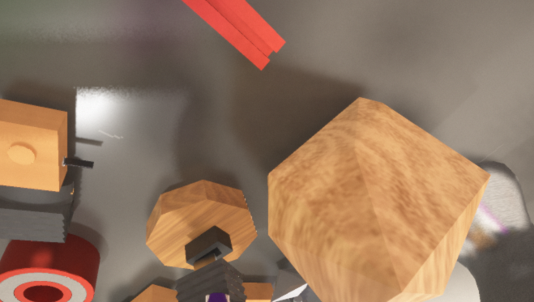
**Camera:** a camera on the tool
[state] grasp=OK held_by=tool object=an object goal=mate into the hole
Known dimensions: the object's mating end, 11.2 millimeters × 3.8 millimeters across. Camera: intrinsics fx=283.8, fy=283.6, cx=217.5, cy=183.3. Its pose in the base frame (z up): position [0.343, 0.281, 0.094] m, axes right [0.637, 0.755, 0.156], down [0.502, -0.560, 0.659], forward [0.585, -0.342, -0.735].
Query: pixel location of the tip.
[205, 259]
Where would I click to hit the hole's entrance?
[209, 256]
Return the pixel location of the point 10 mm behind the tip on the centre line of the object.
[208, 279]
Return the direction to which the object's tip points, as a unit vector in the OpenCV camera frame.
[-0.16, -0.65, 0.74]
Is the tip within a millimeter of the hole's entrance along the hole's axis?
Yes
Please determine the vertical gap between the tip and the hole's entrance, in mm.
0 mm
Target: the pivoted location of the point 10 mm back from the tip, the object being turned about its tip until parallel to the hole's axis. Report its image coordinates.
[208, 279]
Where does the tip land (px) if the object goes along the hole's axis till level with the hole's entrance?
[205, 258]
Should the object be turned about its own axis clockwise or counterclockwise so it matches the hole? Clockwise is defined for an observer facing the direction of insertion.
Counterclockwise
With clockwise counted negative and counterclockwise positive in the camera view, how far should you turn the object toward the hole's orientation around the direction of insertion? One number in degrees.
+8.9°
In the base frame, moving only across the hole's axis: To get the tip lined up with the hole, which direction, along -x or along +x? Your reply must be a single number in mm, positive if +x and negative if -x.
0
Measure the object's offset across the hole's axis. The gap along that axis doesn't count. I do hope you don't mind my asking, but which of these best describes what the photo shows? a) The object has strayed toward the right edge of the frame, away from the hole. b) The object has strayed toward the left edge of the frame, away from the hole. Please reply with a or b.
b
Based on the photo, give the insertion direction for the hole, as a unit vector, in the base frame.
[0.00, 0.00, -1.00]
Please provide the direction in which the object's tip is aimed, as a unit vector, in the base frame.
[0.00, -0.01, -1.00]
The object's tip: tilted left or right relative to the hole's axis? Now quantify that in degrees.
Left, 0.5 degrees
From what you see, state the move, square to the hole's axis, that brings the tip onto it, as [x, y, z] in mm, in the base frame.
[0.1, 2.2, 0.0]
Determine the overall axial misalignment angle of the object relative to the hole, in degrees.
0.6 degrees
